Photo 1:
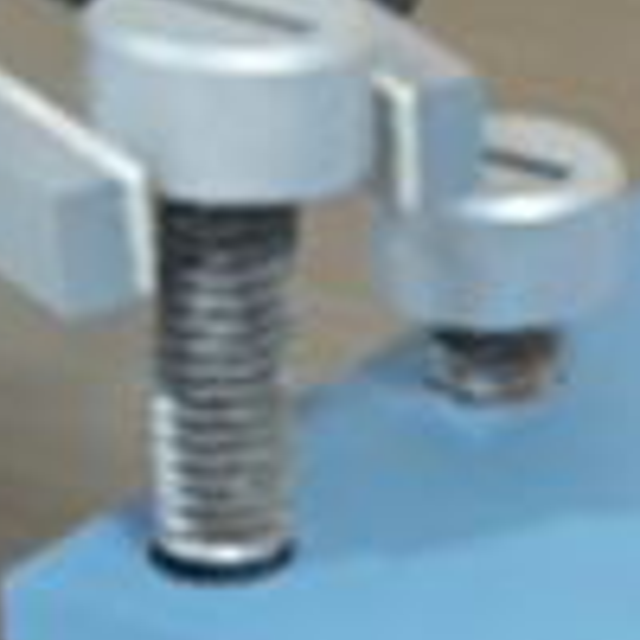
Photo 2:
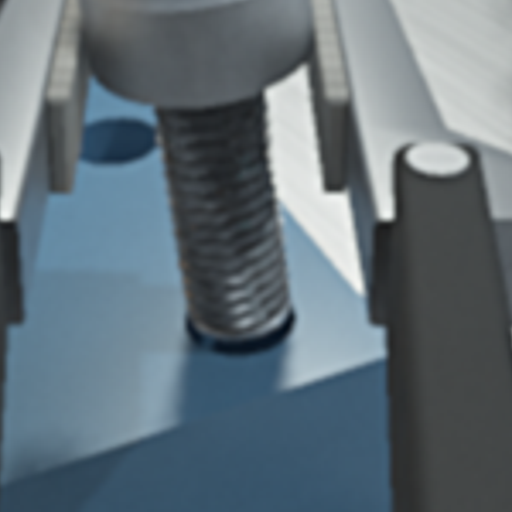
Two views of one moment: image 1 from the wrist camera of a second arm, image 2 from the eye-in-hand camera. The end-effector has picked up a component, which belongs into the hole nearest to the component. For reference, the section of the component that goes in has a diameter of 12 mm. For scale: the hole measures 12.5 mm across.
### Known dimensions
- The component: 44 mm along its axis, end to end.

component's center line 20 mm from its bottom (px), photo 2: (217, 153)
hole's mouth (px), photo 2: (239, 319)

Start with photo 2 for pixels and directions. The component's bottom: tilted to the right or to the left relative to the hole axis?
right
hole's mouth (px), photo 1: (221, 551)
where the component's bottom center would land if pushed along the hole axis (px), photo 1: (221, 551)
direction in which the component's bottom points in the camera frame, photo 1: [-0.07, 0.84, 0.54]
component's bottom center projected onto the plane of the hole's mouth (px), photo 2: (240, 319)

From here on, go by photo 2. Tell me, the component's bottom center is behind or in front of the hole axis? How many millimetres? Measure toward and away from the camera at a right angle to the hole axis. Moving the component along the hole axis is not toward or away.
0 mm

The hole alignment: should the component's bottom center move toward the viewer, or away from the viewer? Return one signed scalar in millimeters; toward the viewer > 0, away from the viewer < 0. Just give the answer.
0
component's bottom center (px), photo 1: (220, 533)
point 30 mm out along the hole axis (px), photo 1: (206, 209)

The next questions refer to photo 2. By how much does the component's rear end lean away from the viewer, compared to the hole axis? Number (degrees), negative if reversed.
0
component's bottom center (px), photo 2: (239, 306)
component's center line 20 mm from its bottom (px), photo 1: (224, 305)
